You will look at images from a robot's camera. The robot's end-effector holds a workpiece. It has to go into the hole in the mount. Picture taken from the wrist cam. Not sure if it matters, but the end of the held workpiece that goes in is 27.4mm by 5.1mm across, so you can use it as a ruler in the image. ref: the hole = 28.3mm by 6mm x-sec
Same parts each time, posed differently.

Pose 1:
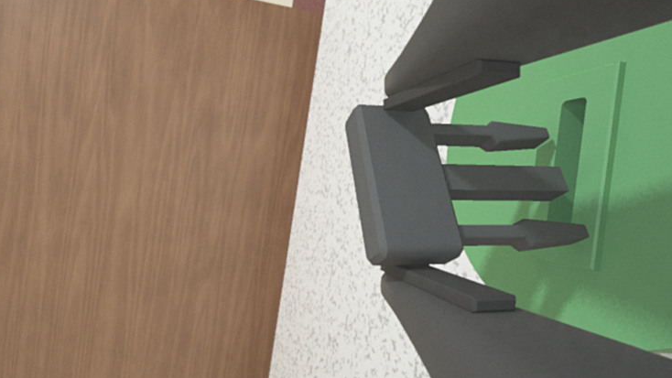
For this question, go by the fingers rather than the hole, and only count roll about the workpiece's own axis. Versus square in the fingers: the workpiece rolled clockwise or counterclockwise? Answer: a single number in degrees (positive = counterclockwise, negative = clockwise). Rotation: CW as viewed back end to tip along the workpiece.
26

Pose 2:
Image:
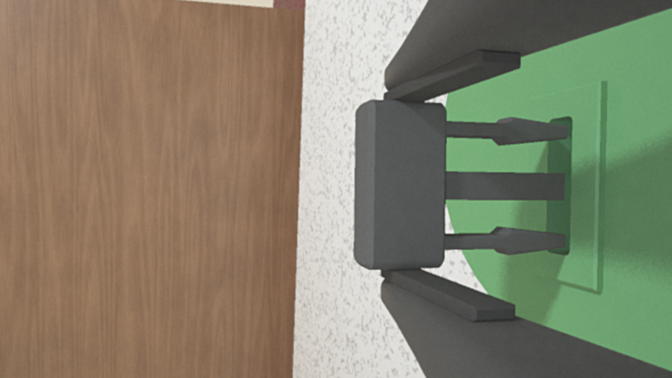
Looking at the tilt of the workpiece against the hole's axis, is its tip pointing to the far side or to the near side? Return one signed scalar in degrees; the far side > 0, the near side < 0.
0
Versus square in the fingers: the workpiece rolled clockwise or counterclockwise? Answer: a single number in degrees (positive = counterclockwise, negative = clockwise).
0
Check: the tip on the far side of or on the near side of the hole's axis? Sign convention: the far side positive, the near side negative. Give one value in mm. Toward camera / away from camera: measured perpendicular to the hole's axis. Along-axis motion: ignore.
0
